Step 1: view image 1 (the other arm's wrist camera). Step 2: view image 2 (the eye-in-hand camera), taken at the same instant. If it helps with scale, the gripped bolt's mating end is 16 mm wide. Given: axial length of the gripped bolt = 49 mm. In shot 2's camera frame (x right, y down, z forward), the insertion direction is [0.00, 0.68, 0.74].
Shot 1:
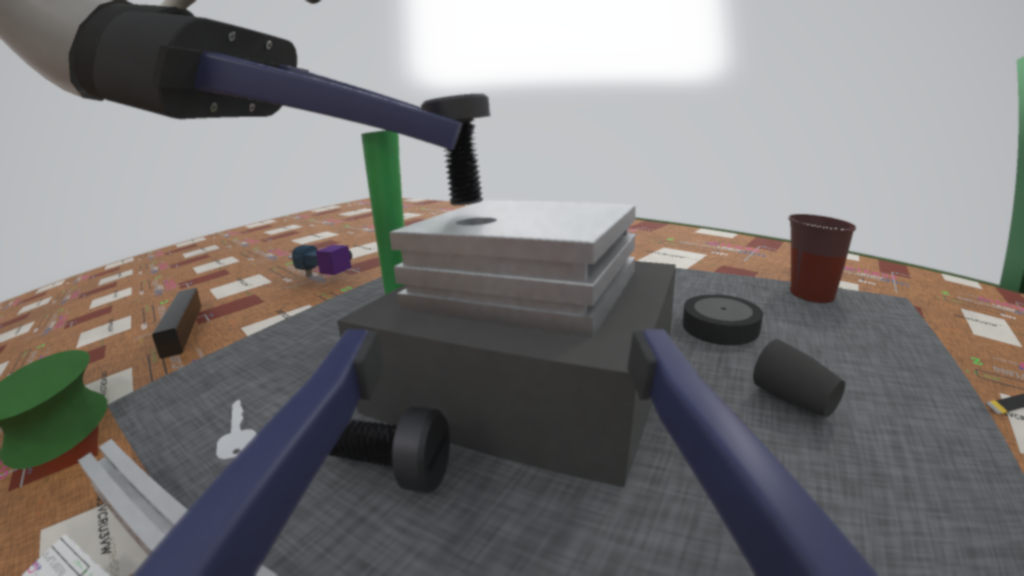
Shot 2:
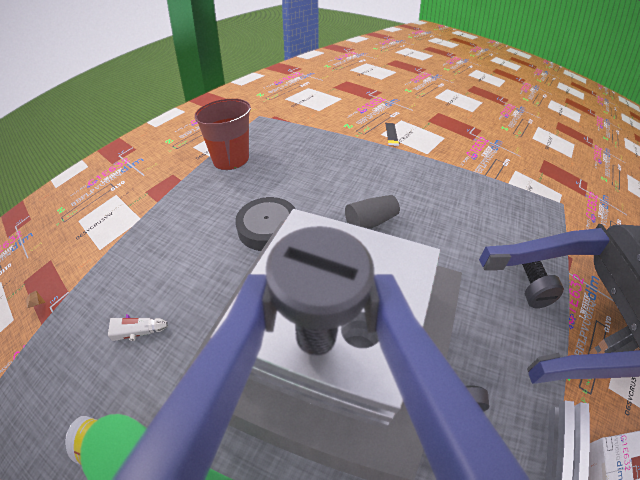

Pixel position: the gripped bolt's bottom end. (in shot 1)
(466, 202)
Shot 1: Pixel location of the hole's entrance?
(476, 221)
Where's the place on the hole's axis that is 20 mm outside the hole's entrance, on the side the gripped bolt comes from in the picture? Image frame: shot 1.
(473, 174)
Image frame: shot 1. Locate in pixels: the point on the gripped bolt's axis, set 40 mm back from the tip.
(456, 116)
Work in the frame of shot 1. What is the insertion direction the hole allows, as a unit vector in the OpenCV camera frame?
[0.06, 0.94, 0.34]
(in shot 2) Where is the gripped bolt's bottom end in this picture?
(316, 338)
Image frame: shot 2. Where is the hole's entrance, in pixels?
(361, 329)
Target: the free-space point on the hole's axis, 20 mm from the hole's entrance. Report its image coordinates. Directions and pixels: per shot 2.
(367, 303)
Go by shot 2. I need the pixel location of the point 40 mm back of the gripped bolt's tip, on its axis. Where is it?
(319, 280)
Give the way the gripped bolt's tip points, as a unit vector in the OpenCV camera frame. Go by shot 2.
[-0.04, 0.64, 0.77]
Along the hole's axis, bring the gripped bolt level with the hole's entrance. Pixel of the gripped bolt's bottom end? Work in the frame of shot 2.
(316, 344)
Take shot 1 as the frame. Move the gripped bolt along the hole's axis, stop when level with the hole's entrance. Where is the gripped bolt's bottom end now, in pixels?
(467, 214)
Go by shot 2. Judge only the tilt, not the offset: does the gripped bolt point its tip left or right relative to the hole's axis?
Left
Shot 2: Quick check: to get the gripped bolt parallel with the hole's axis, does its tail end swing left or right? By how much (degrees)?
Left, 2°
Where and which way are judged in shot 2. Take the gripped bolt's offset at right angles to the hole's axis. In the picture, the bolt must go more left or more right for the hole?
More right
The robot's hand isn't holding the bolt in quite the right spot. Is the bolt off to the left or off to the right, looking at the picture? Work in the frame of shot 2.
It's off to the left.
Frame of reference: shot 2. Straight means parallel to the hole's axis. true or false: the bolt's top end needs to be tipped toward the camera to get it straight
false
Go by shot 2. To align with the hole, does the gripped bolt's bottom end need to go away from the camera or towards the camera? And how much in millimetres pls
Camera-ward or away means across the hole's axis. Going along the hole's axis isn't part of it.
Away, 8.8 mm
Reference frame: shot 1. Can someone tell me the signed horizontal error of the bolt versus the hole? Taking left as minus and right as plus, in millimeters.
-3.6 mm
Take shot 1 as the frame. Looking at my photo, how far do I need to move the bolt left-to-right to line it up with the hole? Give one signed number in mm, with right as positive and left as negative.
+3.6 mm
